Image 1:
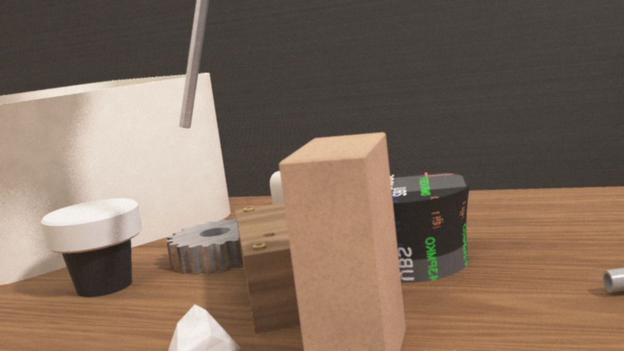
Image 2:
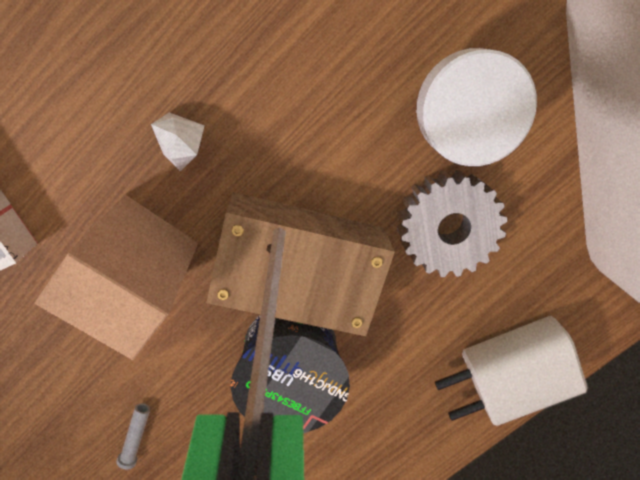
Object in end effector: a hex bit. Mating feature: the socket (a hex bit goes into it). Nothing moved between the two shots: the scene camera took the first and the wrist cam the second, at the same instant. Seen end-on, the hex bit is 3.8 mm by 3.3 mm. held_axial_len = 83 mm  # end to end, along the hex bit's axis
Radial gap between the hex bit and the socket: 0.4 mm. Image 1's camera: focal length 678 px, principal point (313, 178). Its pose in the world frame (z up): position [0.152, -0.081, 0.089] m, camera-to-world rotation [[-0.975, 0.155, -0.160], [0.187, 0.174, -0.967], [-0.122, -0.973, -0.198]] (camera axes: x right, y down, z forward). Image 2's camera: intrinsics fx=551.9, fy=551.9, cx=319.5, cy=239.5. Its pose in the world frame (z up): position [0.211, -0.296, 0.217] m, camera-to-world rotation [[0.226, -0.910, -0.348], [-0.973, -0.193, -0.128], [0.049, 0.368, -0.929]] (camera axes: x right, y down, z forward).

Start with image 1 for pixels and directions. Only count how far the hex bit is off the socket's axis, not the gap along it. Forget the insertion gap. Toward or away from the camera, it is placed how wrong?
Too much toward the camera
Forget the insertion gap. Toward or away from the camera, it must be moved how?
Away from the camera
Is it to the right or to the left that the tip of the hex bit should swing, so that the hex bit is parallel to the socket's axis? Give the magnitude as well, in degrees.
right, 17 deg
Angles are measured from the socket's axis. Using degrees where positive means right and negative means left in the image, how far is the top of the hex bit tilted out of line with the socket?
17°
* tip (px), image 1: (184, 127)
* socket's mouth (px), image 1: (268, 235)
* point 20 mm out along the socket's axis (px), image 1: (260, 178)
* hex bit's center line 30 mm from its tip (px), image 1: (197, 34)
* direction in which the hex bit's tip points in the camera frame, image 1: [-0.17, 0.97, 0.15]
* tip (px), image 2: (279, 232)
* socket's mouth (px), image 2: (272, 248)
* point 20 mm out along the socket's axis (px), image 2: (270, 271)
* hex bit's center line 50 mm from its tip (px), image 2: (260, 370)
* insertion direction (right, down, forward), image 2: [-0.05, -0.37, 0.93]
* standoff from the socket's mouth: 41 mm
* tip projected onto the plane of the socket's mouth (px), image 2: (281, 191)
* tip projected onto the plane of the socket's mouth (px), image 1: (204, 246)
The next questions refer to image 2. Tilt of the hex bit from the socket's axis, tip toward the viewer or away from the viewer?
toward
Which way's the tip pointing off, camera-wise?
Toward the camera.
